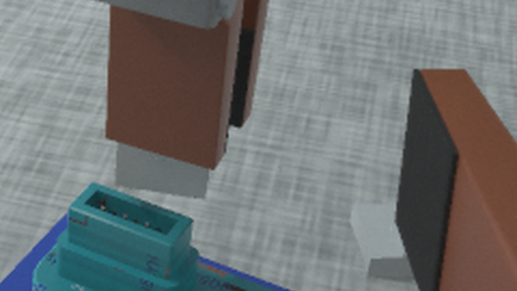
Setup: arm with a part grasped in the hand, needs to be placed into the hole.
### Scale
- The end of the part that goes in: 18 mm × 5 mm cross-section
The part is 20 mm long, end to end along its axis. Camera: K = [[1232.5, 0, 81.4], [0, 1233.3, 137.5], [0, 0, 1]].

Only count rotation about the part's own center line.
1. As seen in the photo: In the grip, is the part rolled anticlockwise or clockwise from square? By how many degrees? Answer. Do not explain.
13.3° anticlockwise
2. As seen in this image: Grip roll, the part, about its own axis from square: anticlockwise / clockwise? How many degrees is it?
13.3° anticlockwise
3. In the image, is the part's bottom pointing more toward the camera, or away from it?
Away
